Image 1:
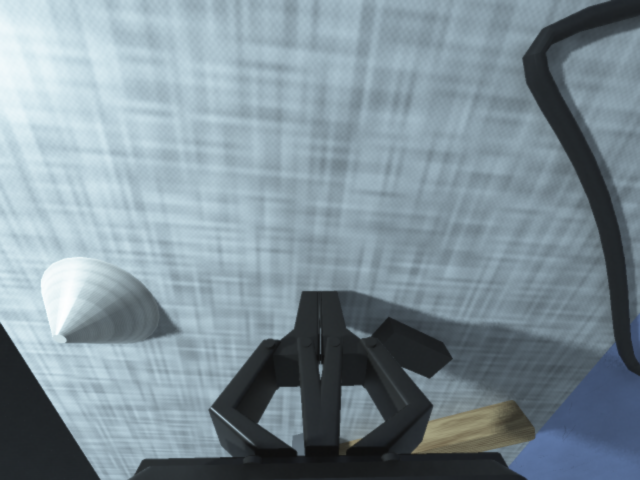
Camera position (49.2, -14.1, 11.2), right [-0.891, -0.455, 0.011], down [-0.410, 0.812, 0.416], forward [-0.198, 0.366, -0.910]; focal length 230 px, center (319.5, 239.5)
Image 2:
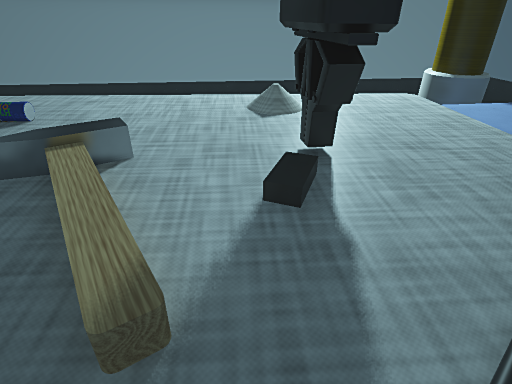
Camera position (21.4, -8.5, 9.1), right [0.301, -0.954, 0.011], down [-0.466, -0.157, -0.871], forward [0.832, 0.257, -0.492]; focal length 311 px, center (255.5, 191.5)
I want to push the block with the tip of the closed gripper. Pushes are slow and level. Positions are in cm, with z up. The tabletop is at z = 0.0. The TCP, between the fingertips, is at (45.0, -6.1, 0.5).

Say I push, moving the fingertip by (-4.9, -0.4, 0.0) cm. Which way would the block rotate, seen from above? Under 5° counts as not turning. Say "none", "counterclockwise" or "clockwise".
clockwise

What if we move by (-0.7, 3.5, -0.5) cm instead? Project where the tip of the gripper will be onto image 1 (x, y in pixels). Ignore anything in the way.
(304, 340)

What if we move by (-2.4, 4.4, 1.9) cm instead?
(322, 391)

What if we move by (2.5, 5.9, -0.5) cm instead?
(247, 348)

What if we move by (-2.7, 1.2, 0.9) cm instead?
(350, 346)
